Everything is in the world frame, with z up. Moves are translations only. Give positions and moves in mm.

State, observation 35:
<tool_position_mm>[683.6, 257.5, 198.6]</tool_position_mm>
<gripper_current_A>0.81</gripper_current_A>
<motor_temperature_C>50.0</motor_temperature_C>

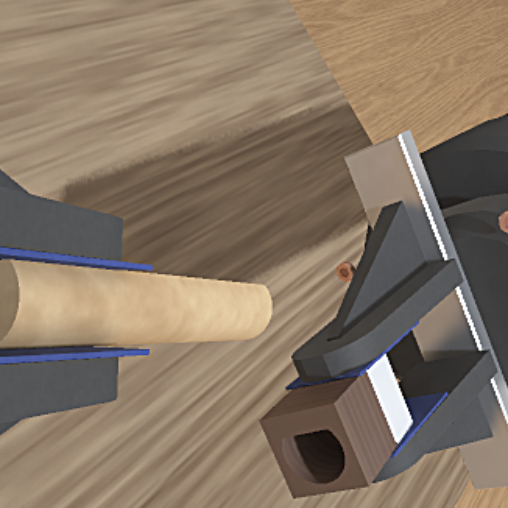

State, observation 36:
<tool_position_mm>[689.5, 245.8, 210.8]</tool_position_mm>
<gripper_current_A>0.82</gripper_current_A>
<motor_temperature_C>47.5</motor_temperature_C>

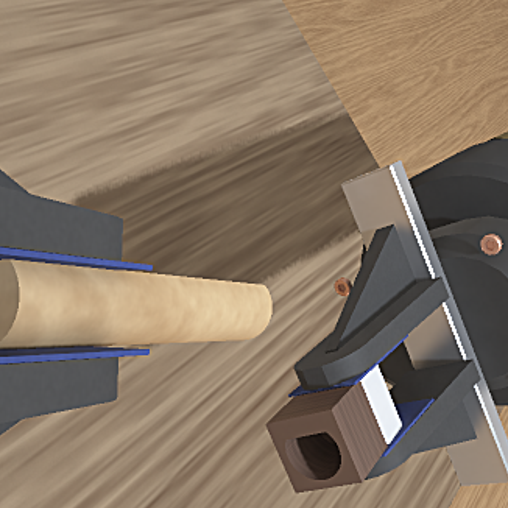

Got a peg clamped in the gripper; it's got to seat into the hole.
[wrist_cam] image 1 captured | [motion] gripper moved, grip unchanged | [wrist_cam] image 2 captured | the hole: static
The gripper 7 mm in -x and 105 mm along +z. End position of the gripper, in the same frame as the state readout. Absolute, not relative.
[682.5, 245.8, 315.8]
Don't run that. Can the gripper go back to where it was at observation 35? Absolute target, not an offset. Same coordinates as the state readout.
[683.6, 257.5, 198.6]
